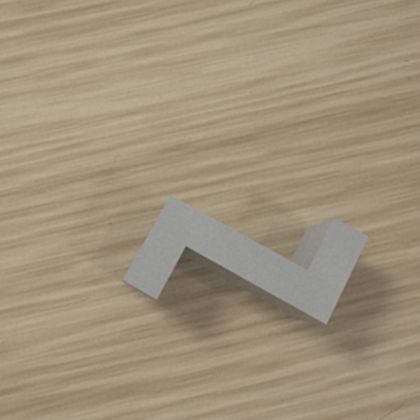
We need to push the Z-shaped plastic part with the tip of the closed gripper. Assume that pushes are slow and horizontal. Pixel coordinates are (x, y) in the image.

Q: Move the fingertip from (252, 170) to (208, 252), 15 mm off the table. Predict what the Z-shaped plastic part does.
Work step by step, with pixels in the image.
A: In the image, it goes mostly down.
The center of mass is at (238, 260).
The push's line passes left of the center of mass.
Pushing down, left of the center of mass, turns it counterclockwise.
Answer: It slides, and turns counterclockwise by about 20° (seen from above).
